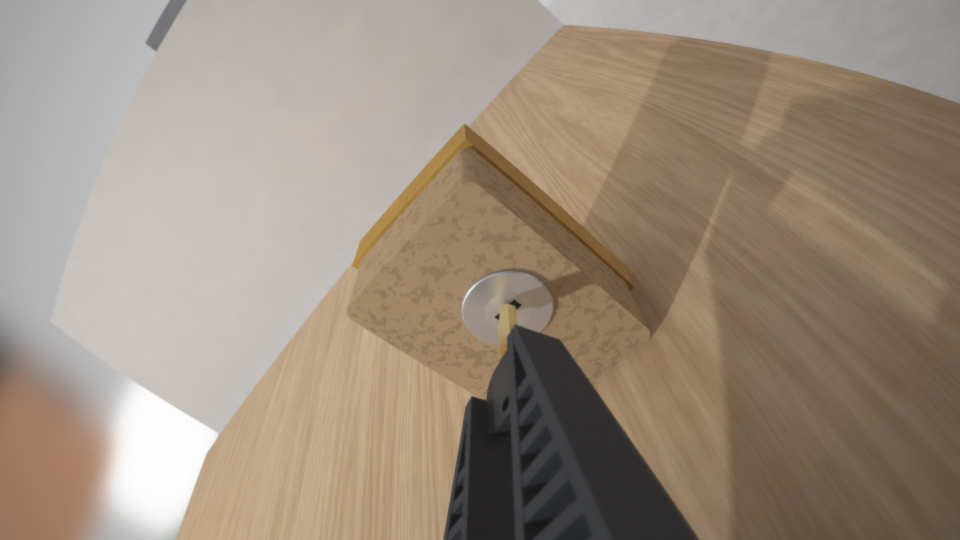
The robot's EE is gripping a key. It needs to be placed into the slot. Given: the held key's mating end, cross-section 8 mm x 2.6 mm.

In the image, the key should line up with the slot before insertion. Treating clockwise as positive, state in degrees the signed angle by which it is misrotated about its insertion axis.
-19°
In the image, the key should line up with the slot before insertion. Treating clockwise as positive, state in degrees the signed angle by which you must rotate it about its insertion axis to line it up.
+19°
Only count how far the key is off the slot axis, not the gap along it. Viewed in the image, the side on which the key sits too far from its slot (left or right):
Left
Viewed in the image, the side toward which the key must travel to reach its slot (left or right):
Right
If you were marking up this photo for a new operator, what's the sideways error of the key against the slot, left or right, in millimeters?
Left, 1 mm
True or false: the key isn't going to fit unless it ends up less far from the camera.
False
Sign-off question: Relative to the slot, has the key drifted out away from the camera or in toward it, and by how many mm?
In toward the camera, 1 mm
